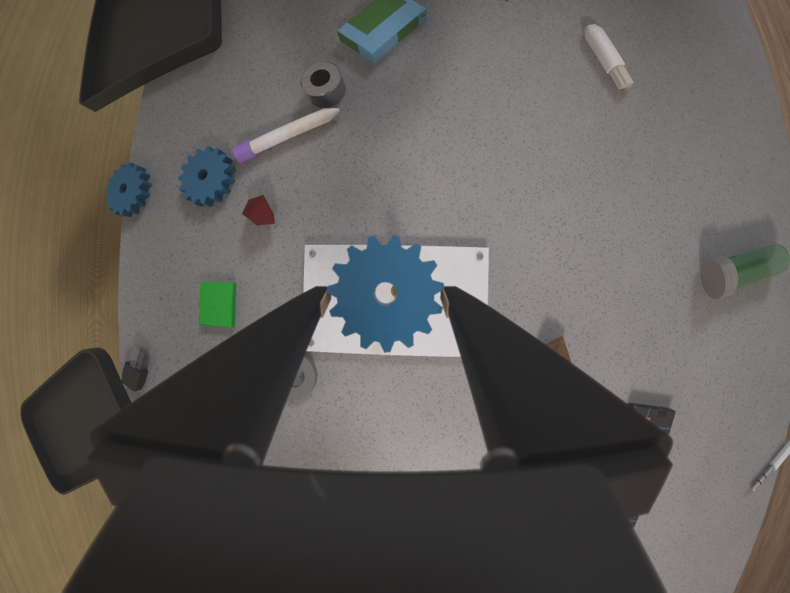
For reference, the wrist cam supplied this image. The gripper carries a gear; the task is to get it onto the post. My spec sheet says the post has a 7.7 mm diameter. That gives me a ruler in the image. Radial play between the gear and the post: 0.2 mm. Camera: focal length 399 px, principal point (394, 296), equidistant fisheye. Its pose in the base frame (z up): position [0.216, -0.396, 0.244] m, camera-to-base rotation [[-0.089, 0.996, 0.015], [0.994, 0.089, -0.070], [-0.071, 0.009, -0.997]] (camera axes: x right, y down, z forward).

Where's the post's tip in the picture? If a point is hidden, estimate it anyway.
(398, 290)
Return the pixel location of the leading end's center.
(386, 292)
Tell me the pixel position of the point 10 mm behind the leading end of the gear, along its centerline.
(385, 293)
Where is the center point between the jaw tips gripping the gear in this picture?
(385, 291)
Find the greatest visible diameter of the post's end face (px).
10 px
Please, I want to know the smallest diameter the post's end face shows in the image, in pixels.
10 px
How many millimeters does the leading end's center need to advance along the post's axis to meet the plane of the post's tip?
Hard to tell when looking along the axis: about 34 to 55 mm. A look from the side would help.
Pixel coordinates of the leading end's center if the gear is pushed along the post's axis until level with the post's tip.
(395, 292)
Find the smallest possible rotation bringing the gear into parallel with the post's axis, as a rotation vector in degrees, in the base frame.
[4, -2, 0]
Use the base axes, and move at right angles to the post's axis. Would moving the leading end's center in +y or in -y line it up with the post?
+y
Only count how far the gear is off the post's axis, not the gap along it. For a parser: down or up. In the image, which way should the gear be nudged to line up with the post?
up
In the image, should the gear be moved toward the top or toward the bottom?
Top
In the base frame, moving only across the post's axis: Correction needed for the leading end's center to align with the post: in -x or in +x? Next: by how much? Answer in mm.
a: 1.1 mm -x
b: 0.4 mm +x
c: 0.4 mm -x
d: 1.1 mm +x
a
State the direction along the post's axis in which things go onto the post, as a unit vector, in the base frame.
[0.00, 0.00, -1.00]
